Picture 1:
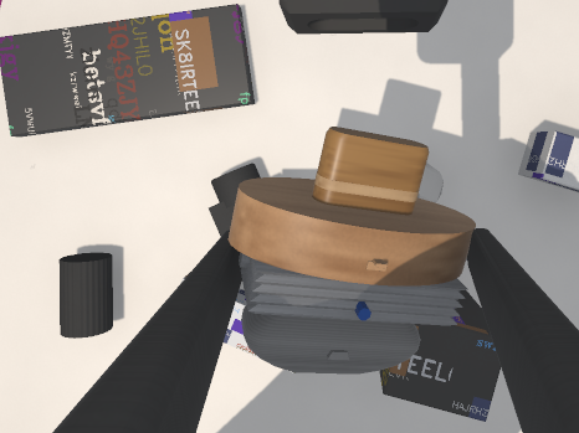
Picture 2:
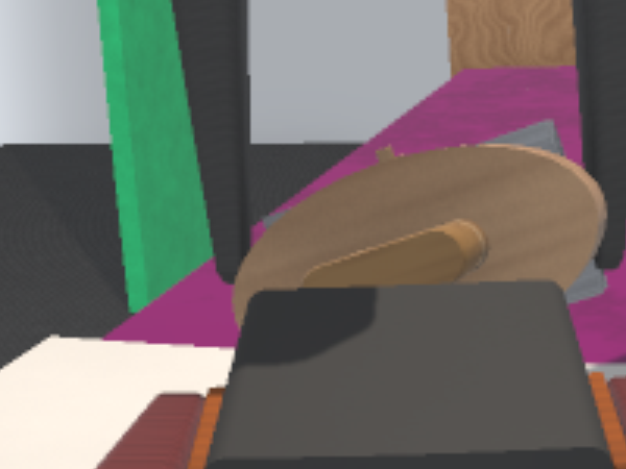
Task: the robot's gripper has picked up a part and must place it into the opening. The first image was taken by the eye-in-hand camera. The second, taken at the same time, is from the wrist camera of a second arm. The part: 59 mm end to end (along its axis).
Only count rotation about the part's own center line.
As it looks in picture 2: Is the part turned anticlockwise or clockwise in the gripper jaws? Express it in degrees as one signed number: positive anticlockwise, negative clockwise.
16.8
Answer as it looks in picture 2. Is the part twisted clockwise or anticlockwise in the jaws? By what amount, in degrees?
anticlockwise, 16.8 deg
